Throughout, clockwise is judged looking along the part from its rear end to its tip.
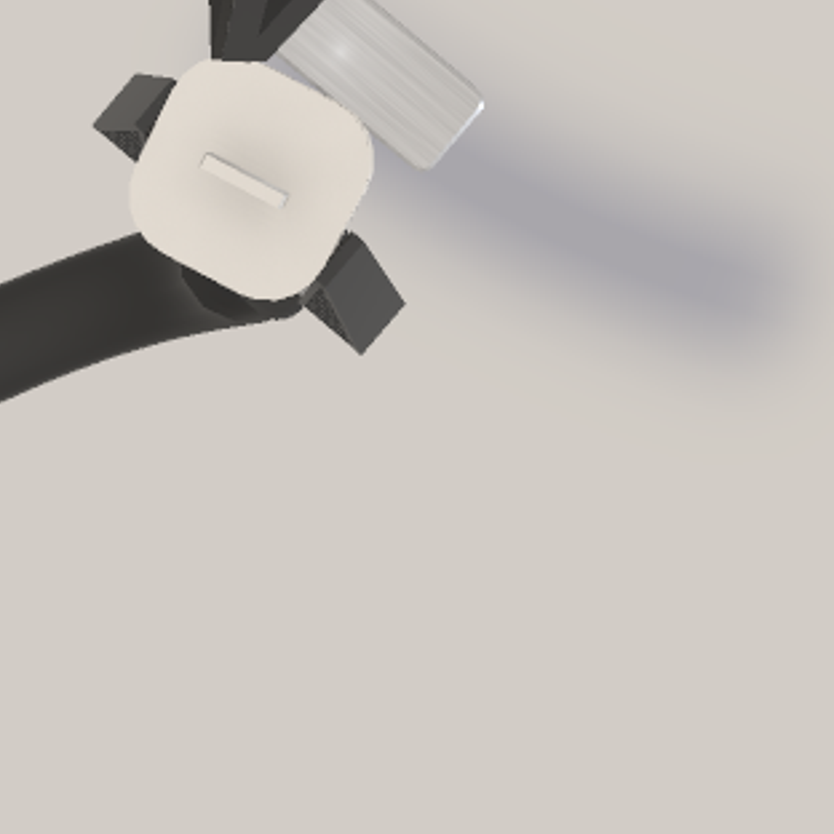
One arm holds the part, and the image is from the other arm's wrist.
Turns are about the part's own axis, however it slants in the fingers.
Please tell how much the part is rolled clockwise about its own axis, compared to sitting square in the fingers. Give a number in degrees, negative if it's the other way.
12

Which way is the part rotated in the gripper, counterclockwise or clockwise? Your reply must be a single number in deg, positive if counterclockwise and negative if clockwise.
-12
